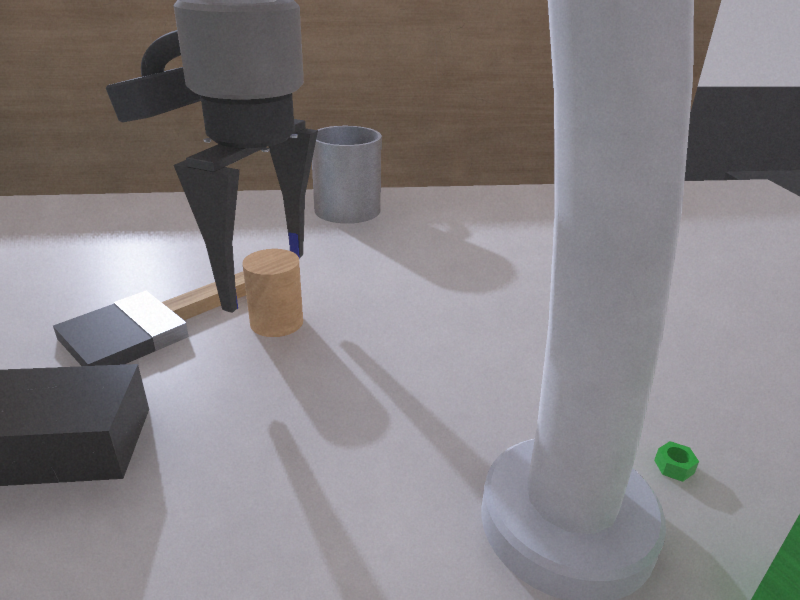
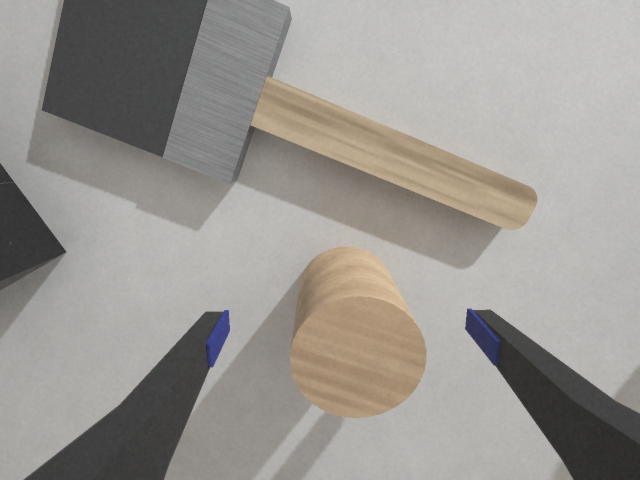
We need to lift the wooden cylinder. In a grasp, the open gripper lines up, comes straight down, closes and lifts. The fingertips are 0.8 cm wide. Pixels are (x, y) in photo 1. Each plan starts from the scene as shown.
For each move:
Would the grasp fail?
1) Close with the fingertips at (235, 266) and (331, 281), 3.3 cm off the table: Yes.
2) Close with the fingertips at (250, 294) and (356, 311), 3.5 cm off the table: Yes.
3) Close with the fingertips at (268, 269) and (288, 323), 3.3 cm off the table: No.
